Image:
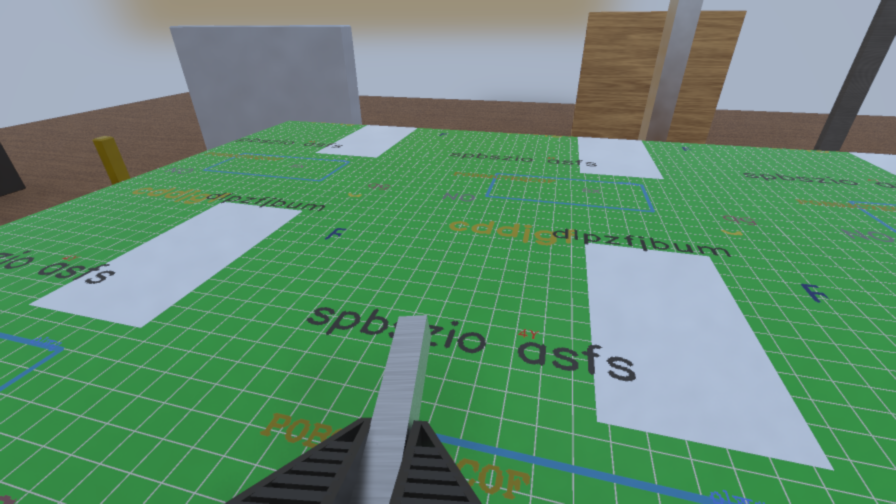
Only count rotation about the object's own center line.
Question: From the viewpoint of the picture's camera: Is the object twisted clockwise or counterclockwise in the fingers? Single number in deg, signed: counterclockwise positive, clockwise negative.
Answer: 7

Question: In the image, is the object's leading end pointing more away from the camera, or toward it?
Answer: Away
